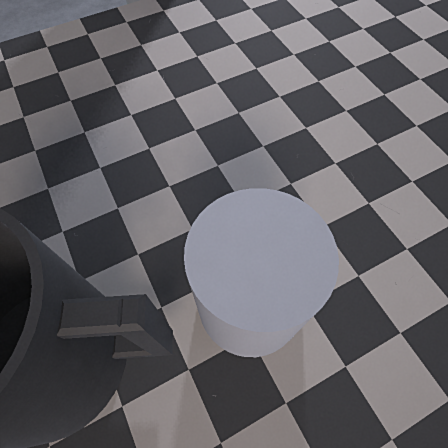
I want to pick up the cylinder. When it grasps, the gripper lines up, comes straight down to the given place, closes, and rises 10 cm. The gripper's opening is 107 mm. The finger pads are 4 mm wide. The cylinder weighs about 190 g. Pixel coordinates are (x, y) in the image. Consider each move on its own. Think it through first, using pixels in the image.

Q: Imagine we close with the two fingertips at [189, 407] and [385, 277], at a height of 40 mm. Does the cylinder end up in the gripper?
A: Way in: clear.
The fingers overlap it by 35 mm from their tips.
They meet a corner or a slope.
That's too steep for friction to hold.
Answer: No

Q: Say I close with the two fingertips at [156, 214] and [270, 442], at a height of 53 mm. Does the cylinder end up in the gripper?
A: Way in: clear.
The fingers overlap it by 23 mm from their tips.
They meet a corner or a slope.
That's too steep for friction to hold.
Answer: No.
